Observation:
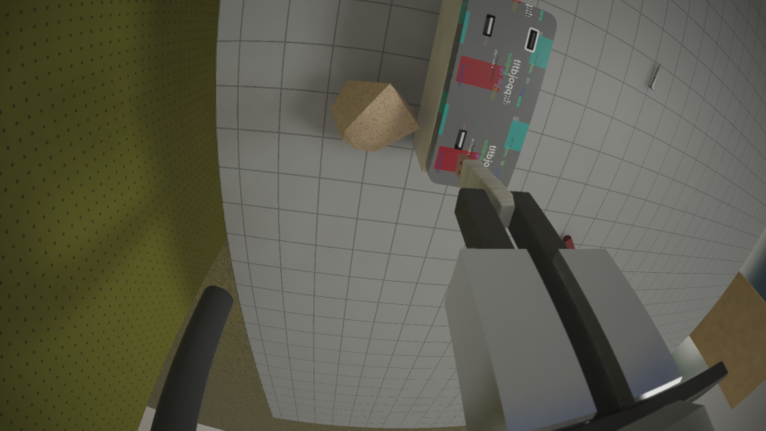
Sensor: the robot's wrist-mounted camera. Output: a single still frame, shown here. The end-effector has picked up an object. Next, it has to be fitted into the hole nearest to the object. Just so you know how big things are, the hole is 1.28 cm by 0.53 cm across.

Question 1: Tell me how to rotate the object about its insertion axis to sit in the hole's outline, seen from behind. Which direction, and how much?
Clockwise, 6 degrees

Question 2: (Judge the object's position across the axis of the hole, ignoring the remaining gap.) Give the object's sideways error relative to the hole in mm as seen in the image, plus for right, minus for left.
-4.1 mm

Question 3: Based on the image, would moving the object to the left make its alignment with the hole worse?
Yes

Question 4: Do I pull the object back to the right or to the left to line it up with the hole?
right

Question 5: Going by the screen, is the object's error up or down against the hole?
The error is down on the screen.

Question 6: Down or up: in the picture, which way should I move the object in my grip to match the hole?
up

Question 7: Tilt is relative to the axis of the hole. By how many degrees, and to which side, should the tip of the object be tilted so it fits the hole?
8° to the right

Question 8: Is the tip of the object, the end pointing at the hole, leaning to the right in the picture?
No
